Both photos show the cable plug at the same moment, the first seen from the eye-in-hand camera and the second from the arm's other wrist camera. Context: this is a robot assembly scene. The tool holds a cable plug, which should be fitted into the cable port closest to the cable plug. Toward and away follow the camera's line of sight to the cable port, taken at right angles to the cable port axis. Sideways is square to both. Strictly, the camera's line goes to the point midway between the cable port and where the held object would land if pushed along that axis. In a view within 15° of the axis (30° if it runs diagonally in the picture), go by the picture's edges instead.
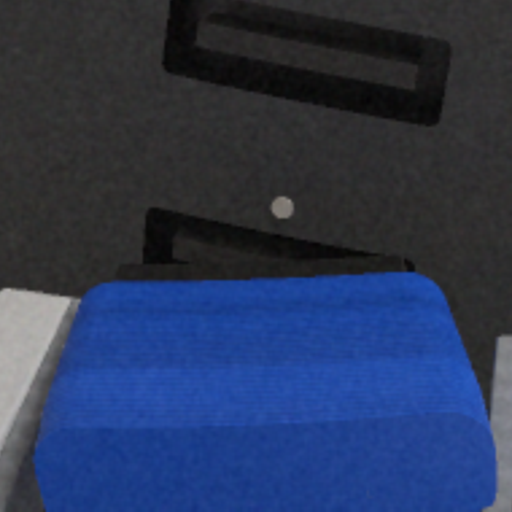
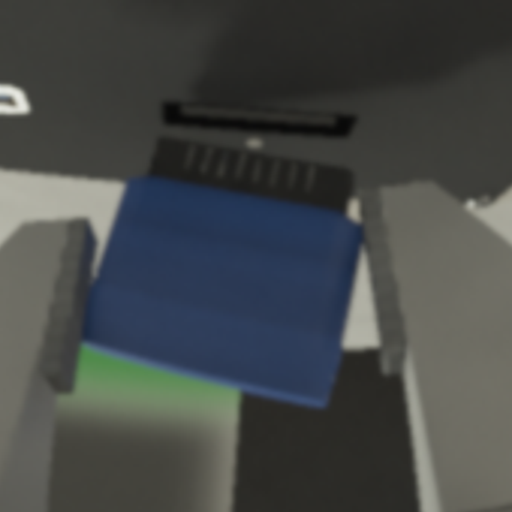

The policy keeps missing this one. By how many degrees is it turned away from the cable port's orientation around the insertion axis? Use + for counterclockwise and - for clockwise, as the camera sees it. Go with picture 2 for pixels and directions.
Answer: 11°
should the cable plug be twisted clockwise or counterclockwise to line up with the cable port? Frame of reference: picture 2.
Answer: clockwise
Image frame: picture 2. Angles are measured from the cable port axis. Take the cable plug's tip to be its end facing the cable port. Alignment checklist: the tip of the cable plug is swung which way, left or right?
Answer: right
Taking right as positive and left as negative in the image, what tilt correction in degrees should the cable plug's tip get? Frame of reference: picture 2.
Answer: -11°
